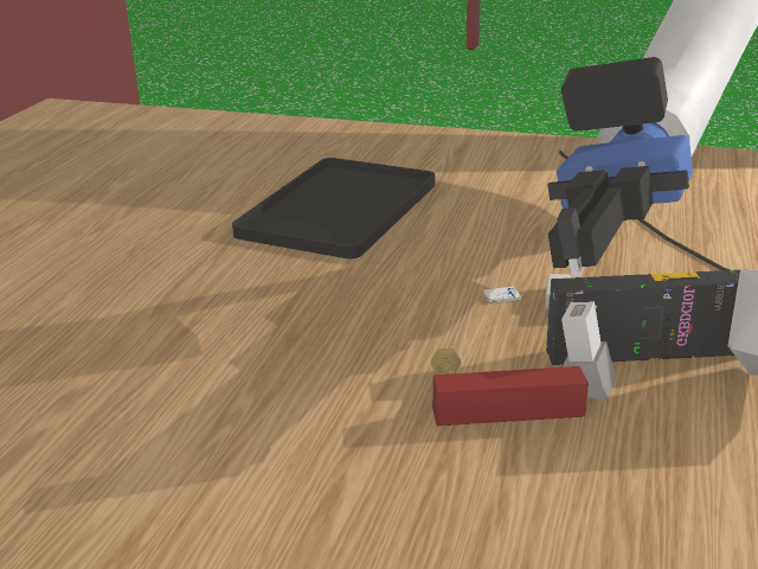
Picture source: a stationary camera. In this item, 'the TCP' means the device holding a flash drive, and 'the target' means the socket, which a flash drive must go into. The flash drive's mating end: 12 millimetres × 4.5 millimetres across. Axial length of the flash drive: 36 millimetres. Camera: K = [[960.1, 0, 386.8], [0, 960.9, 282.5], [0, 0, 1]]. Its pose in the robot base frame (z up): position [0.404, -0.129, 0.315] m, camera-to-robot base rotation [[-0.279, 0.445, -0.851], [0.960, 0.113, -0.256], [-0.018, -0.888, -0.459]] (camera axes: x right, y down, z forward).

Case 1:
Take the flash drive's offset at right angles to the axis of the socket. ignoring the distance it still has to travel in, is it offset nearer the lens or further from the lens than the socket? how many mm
nearer the lens, 8.1 mm
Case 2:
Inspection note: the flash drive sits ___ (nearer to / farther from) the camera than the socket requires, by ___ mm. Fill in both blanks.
Nearer to, 8.1 mm
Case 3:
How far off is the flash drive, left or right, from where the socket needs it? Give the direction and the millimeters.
3.6 mm right
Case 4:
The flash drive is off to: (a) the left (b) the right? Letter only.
b
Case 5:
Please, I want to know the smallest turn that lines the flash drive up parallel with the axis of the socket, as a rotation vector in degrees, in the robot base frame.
[-1, -5, -1]
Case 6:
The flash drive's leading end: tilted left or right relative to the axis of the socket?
Right
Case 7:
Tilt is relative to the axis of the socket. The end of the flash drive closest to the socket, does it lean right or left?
It leans right.
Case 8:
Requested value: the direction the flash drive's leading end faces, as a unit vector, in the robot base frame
[-0.06, 0.24, -0.97]
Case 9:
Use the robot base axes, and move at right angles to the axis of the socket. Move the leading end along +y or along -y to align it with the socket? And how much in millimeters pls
4.8 mm -y
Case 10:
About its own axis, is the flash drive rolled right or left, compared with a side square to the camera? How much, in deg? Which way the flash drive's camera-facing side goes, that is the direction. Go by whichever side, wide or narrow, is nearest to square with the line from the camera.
17° left
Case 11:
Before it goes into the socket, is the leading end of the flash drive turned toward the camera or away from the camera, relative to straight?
away
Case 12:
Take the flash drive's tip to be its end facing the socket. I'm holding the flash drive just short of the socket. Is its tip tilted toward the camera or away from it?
Away from the camera.
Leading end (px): [578, 272]
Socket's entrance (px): [578, 310]
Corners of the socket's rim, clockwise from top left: [576, 305], [584, 305], [579, 315], [571, 315]
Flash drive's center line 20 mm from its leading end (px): [571, 240]
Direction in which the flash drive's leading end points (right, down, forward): [0.26, 0.86, 0.44]
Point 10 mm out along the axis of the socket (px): [575, 294]
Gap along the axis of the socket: 26.9 mm
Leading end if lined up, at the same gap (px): [570, 267]
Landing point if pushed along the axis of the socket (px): [585, 315]
